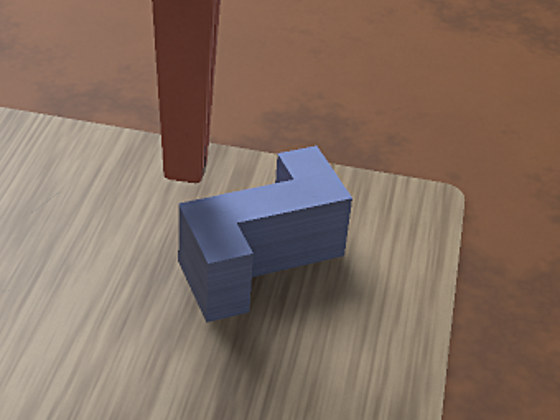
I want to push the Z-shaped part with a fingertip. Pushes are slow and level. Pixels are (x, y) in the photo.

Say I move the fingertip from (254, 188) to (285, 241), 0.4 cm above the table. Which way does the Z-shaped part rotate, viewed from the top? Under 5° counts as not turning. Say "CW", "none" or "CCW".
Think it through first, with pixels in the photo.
In the photo, it goes mostly down.
The center of mass is at (263, 230). Projected to the push's height, it's at (262, 251).
The push's line passes right of the center of mass.
Pushing down, right of the center of mass, turns it clockwise.
Answer: CW
